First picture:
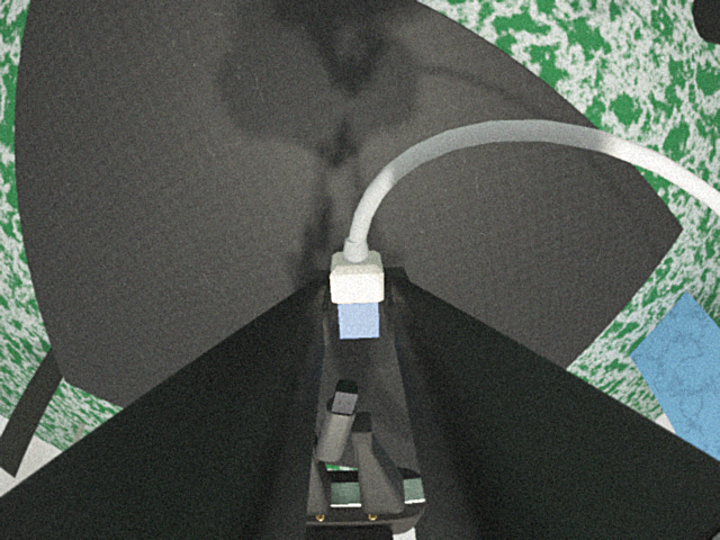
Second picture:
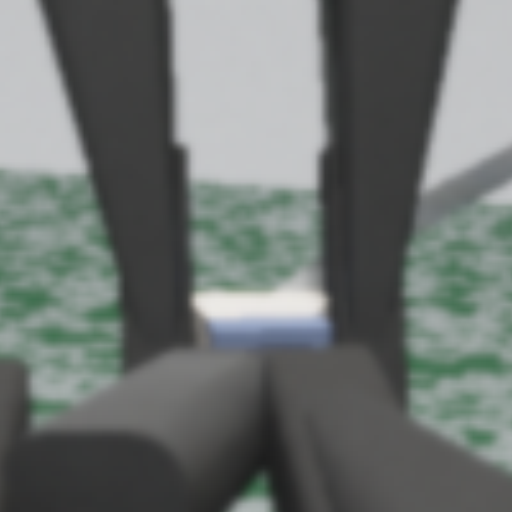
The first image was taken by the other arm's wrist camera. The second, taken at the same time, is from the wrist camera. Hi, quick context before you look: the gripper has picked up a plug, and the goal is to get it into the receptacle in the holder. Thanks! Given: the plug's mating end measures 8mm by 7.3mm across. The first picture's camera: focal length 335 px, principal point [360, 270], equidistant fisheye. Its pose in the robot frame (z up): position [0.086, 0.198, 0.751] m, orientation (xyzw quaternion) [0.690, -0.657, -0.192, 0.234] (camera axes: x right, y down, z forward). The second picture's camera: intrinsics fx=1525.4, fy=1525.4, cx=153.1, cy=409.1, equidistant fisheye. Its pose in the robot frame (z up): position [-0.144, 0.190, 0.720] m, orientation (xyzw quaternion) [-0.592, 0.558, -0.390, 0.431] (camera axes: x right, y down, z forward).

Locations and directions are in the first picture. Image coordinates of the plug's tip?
[347, 385]
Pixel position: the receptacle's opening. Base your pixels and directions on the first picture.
[359, 327]
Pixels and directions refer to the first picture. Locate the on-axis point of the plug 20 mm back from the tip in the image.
[338, 418]
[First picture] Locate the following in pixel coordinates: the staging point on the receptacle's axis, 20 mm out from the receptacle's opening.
[360, 370]
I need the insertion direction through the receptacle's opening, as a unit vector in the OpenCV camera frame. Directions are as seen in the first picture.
[-0.03, -0.90, -0.44]
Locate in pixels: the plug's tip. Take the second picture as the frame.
[238, 389]
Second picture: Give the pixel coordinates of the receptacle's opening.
[273, 383]
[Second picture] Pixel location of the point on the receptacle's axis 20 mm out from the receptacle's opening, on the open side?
[292, 415]
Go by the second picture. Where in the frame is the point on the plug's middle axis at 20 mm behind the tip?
[190, 429]
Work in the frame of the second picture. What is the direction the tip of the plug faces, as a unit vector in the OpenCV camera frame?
[0.23, -0.16, 0.96]
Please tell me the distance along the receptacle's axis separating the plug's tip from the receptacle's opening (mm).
24.4
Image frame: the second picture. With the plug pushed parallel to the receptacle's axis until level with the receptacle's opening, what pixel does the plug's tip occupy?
[223, 353]
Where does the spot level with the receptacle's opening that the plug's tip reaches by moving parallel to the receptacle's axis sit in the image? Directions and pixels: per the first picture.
[343, 333]
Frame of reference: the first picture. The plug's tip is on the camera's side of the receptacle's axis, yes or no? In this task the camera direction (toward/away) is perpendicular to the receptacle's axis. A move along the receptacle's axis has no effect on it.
yes
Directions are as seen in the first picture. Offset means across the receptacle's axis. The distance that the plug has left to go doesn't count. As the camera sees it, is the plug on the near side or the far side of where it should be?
the near side
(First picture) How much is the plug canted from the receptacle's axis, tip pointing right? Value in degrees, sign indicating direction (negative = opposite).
14
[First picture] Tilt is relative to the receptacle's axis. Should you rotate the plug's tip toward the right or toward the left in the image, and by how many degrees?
Toward the left, 14°
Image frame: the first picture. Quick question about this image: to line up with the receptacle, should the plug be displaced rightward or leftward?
It should be displaced rightward.
